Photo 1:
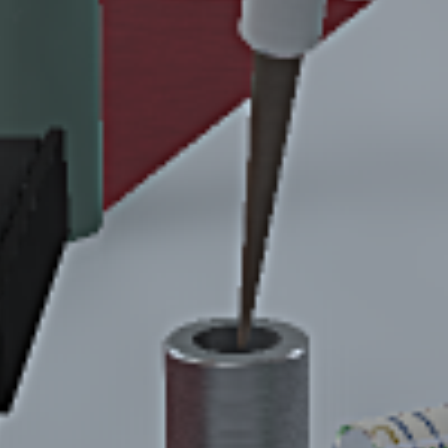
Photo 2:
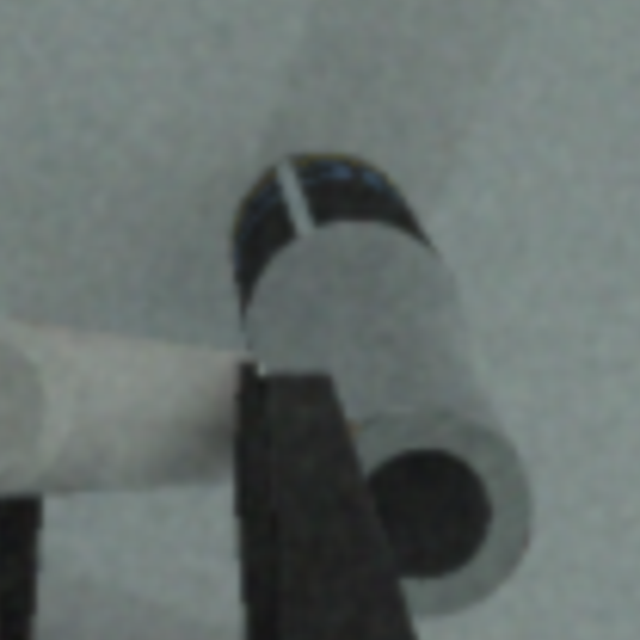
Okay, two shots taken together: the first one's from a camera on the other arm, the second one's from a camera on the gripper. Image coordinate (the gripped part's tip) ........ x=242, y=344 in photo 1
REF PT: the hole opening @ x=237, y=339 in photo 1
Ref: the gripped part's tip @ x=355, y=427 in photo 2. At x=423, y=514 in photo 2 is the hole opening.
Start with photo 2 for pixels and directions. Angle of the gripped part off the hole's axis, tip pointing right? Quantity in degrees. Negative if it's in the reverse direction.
10
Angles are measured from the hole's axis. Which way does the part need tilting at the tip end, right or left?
Left
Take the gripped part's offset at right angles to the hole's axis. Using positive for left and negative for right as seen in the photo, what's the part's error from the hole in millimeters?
+2.8 mm
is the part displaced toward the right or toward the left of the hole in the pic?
toward the left
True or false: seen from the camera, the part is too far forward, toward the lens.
True
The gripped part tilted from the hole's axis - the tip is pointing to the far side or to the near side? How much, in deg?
far side, 19°
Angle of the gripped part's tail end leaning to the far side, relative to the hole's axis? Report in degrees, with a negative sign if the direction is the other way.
-19
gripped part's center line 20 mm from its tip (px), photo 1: x=259, y=206
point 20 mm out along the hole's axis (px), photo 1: x=235, y=179
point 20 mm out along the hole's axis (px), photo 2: x=449, y=587
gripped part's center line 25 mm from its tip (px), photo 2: x=284, y=423
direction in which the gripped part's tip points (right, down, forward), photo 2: [0.27, 0.01, 0.96]
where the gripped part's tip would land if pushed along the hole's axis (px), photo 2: x=353, y=420
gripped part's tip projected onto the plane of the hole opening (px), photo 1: x=242, y=365
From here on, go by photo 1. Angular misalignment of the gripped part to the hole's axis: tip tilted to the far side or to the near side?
far side
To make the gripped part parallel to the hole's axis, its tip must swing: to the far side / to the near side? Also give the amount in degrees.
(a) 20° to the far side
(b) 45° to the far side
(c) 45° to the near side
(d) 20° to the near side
d
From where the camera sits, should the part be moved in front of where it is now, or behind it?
behind
